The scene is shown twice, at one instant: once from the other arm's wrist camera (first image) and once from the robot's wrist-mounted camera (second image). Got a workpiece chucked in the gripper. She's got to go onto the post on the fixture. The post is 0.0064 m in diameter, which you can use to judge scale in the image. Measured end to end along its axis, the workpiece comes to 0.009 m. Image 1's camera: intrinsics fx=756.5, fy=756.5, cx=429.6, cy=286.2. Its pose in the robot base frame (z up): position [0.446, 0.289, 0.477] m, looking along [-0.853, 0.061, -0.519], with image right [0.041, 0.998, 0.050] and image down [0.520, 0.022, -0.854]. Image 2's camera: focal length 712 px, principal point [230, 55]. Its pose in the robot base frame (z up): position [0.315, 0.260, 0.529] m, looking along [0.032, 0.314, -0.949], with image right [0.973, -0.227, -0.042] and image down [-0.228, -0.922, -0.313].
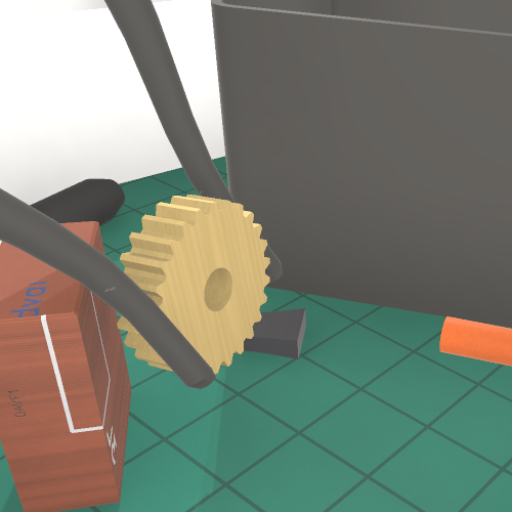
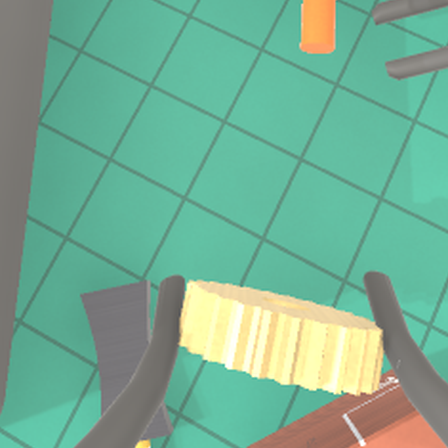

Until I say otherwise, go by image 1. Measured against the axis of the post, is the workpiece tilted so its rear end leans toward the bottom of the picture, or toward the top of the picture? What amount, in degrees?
1° up
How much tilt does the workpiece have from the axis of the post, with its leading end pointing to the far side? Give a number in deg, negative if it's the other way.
-9
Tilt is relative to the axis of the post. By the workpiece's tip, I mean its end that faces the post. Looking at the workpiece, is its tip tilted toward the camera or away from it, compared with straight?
toward
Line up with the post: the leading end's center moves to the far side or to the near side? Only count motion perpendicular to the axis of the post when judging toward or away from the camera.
Near side
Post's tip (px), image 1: [444, 334]
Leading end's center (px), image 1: [218, 289]
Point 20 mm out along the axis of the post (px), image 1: [338, 313]
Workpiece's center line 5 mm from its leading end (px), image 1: [197, 285]
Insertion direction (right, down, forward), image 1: [0.96, 0.18, -0.20]
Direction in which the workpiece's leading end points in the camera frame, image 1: [0.92, 0.17, -0.36]
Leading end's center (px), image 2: [286, 304]
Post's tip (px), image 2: [317, 48]
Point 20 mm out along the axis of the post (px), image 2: [313, 153]
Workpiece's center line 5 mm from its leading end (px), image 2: [280, 334]
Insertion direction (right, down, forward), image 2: [0.08, -0.95, 0.31]
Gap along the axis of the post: 46.1 mm
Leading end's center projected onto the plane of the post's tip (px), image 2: [298, 51]
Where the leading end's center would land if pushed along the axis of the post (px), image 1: [448, 334]
